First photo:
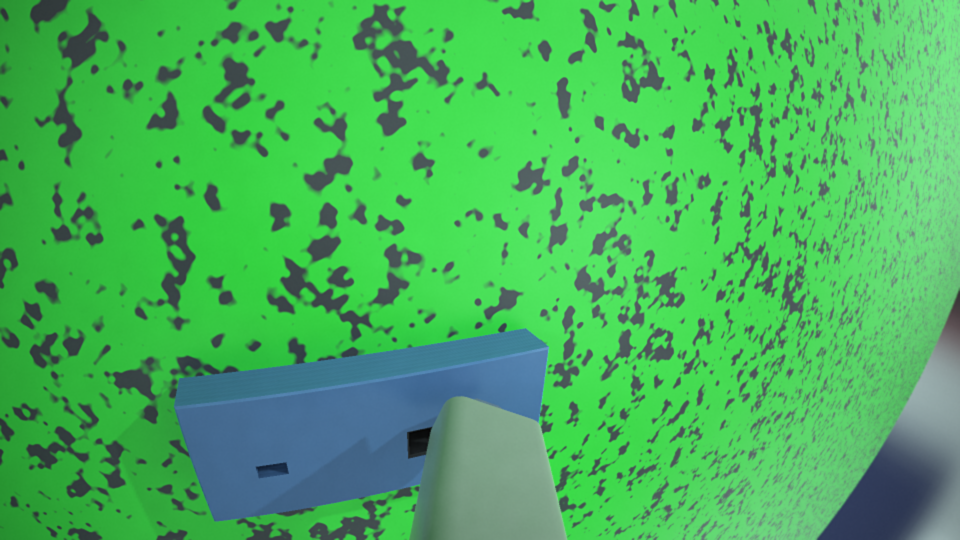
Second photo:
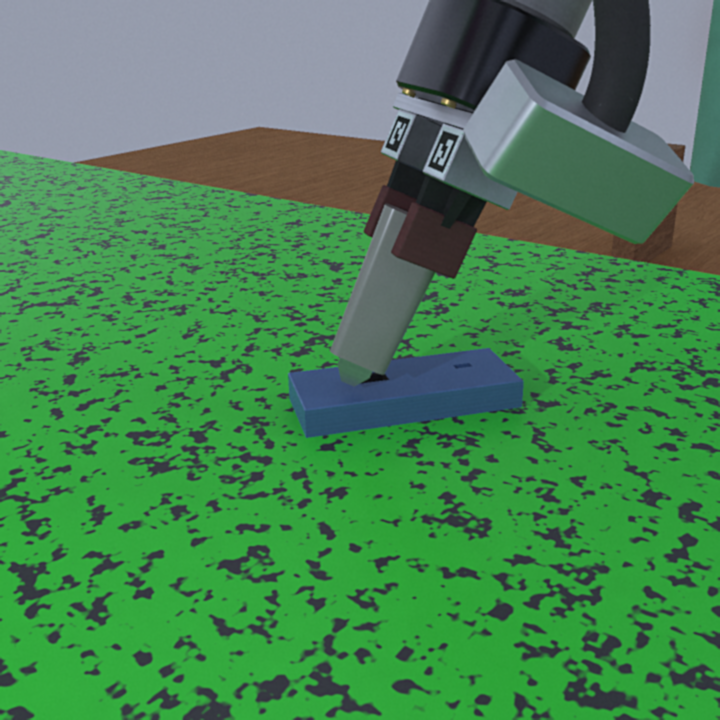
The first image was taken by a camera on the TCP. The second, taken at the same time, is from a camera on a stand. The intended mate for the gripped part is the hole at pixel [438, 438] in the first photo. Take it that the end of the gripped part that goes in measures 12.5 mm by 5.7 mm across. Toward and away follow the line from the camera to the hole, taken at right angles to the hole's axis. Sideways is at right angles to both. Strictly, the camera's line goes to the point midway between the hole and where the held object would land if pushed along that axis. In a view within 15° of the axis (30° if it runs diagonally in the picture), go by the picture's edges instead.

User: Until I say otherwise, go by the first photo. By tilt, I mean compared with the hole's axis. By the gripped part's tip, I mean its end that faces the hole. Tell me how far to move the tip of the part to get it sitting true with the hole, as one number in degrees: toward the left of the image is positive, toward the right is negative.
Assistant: 23°
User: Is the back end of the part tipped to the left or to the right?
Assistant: left
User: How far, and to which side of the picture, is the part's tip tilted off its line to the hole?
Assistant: 23° to the right
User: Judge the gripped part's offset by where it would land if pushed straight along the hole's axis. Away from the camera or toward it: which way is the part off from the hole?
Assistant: toward
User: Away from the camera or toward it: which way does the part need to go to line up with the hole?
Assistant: away
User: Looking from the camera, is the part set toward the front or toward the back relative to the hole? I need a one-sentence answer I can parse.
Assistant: It is set toward the front.
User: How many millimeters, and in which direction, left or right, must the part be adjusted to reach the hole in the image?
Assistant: 13.2 mm, left
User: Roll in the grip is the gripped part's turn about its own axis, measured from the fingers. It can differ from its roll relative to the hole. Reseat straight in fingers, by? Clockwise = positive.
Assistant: -23°
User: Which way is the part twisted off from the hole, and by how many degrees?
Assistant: Clockwise, 20°
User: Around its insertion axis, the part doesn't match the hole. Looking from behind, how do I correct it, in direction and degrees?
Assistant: Counter-clockwise by 20°
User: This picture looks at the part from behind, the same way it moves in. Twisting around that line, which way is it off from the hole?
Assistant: Clockwise.
